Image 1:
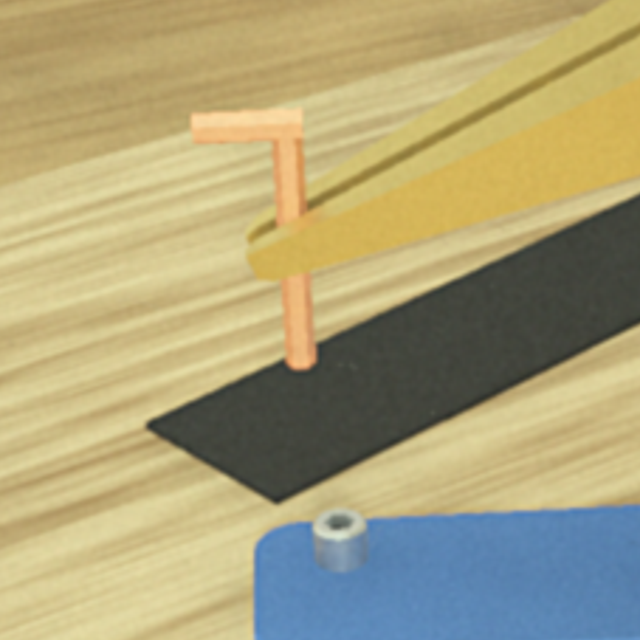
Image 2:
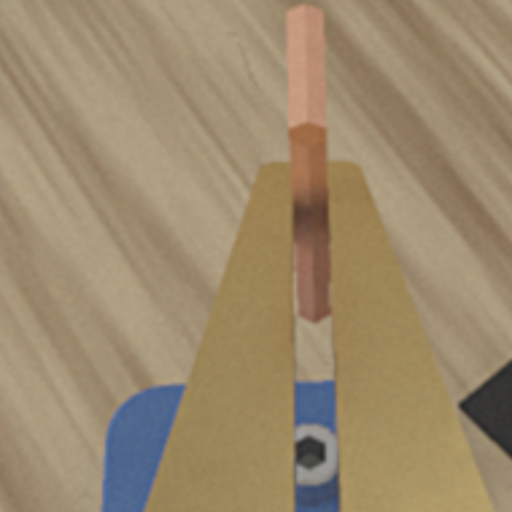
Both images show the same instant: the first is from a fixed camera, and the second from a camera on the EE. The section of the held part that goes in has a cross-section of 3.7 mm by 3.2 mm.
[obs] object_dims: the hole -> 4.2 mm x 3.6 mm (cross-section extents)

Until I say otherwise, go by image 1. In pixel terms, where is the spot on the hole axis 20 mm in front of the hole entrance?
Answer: (332, 384)
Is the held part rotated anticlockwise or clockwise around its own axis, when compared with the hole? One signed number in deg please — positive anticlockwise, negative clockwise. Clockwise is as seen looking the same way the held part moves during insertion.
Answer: 0
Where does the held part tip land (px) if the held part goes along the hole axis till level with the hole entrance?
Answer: (310, 519)
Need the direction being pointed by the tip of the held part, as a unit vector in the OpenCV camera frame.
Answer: [0.03, 0.75, 0.66]
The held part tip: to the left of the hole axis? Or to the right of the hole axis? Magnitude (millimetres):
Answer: Left, 3.7 mm
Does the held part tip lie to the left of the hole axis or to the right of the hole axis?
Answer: Left
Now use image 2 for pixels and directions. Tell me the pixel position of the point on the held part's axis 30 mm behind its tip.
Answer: (307, 125)
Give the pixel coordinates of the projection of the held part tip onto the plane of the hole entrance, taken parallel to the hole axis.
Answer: (316, 420)
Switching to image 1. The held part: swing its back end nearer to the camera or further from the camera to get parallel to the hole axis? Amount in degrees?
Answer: 0°
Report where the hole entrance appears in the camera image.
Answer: (339, 521)
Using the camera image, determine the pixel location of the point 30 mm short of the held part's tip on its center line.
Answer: (286, 134)
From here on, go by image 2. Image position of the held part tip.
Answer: (314, 308)
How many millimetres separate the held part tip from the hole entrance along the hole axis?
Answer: 22.7 mm
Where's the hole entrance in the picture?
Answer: (309, 452)
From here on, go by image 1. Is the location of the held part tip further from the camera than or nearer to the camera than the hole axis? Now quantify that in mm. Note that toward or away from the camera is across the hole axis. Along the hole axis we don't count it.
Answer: Further, 0.9 mm
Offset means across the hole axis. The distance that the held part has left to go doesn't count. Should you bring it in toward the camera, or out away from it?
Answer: In toward the camera
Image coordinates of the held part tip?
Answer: (301, 363)
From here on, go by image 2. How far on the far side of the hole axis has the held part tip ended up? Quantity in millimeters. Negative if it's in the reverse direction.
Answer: +3.7
